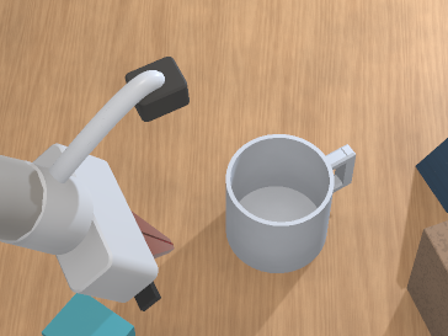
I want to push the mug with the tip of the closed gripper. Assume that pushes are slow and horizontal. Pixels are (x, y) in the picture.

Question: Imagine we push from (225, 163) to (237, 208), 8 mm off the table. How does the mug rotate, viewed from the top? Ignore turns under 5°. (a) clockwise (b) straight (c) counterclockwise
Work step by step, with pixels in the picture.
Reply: In the picture, it goes mostly down.
The center of mass is at (283, 205). Projected to the push's height, it's at (282, 220).
The push's line passes left of the center of mass.
Pushing down, left of the center of mass, turns it counterclockwise.
Answer: c
